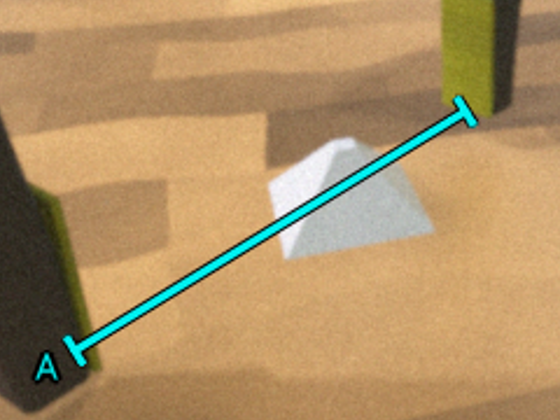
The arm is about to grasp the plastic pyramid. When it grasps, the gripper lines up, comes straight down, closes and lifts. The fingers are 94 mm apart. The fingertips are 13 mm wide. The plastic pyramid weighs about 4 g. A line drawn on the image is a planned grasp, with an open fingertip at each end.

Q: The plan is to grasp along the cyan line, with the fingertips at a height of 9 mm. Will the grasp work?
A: No
